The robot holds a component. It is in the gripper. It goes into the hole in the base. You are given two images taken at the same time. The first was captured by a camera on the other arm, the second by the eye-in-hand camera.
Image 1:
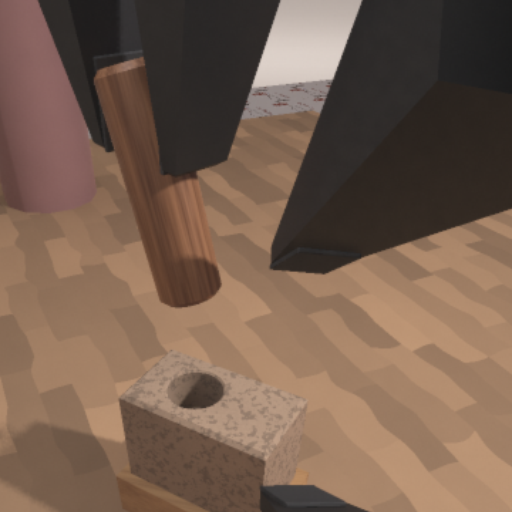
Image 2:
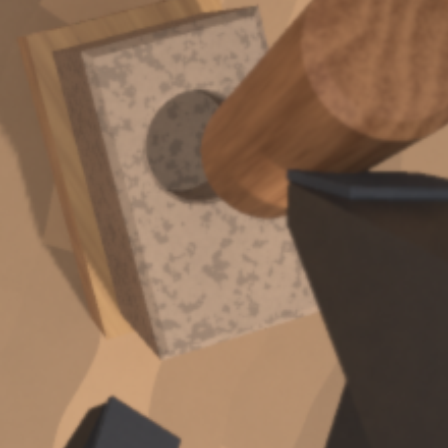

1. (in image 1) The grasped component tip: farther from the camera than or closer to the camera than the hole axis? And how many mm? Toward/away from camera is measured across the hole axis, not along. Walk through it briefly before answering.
Image 1: tip at [191, 295], hole at [195, 388]
Image 2: tip at [262, 155], hole at [201, 145]
Let g be the gap along the axis, d the offset away from image 1's camera, and s the offset to the right in image 1
s ≈ -0.3 mm
In image 1 it looks 25.9 mm out along the axis: 0.76 g + 0.65 d = 25.9
In image 2 it looks -1.0 mm across the axis (down is positive): -0.9 d + 0.43 s = -1.0
Solving: g = 33.3 mm, d = 1.0 mm
=> 1.0 mm farther

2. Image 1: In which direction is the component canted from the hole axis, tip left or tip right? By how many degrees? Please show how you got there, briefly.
Tip at [191, 295]
50 mm back along its center line: [137, 88]
If it were straight, that would be at [185, 87]
The difference has a component of 49.8 px left
At about 4.57 px/mm, that's 49.8 / 4.57 = 10.9 mm
Its back end leans asin(10.9 / 50) = 13° that way, so its tip points right
=> 13 deg right

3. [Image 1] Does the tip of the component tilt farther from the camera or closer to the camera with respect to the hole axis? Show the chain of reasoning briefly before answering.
If it were straight, the component would be seen about 60° from end-on
It's seen about 70° from end-on
Its back end leans 70 - 60 = 10° farther from the camera, so its tip points closer to the camera
=> closer

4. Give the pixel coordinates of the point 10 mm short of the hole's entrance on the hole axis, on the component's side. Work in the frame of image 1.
[194, 364]

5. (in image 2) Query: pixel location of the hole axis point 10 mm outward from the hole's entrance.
[216, 150]

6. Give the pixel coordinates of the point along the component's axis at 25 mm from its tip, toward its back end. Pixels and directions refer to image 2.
[311, 115]

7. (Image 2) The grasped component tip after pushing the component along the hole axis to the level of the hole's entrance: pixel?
[204, 139]

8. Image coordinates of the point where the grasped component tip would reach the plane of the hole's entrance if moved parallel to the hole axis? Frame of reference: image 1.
[194, 386]
